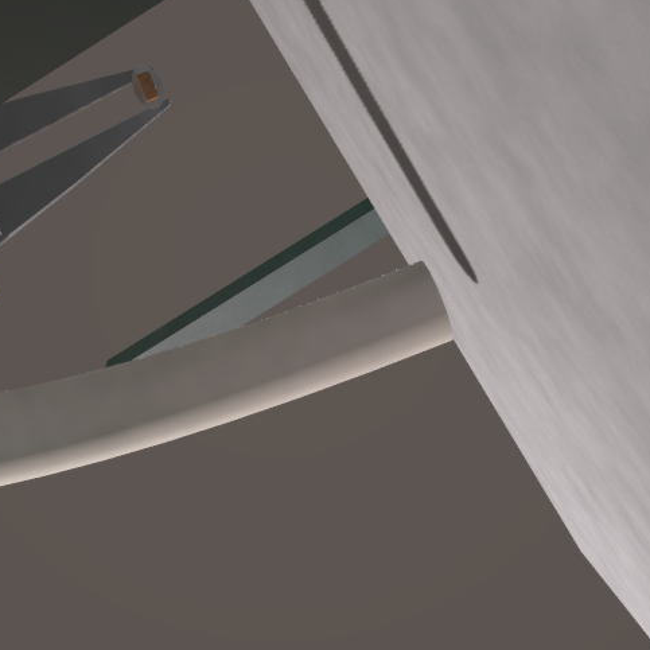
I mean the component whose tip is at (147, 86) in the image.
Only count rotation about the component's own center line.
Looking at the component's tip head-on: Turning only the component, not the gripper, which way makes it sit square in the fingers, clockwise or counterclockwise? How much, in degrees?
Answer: 5° counterclockwise
